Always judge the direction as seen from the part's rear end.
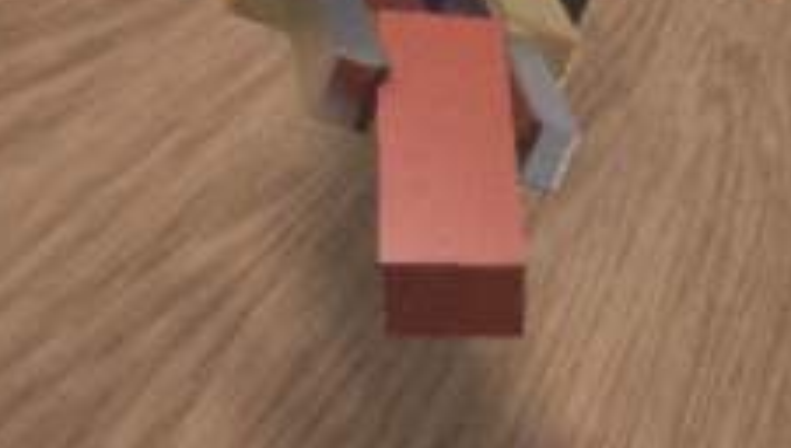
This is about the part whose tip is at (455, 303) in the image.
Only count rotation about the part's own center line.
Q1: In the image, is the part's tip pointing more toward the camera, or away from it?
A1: toward
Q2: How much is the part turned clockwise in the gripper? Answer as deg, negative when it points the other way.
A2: 23
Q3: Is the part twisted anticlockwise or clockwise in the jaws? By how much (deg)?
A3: clockwise, 23 degrees
